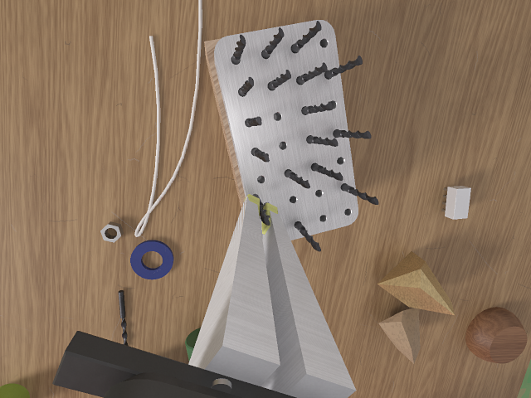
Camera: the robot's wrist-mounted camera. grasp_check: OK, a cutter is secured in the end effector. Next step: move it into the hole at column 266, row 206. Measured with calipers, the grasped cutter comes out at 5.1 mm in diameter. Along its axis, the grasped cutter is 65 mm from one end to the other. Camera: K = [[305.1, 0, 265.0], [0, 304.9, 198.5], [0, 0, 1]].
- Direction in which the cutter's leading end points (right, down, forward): [-0.13, -0.20, 0.97]
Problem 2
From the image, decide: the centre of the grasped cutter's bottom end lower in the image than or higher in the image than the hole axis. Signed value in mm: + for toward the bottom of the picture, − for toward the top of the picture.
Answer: -8.9
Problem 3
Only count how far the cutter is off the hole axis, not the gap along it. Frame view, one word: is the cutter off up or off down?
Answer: up
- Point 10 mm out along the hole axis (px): (269, 209)
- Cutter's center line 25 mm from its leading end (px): (258, 204)
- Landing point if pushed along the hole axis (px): (253, 195)
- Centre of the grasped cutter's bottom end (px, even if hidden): (255, 197)
